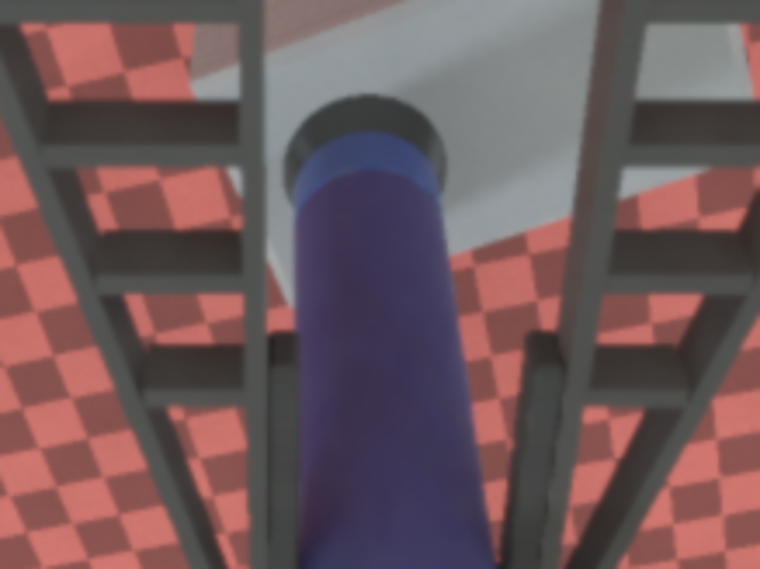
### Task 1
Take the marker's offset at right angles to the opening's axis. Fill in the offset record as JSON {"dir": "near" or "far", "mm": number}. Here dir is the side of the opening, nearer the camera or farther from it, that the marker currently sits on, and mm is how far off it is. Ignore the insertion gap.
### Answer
{"dir": "far", "mm": 1.0}

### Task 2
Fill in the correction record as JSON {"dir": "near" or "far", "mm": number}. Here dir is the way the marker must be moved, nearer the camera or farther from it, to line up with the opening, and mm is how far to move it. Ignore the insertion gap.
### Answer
{"dir": "near", "mm": 1.0}

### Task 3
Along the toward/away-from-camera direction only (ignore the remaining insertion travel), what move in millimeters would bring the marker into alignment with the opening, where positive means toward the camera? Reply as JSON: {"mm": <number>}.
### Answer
{"mm": 1.0}
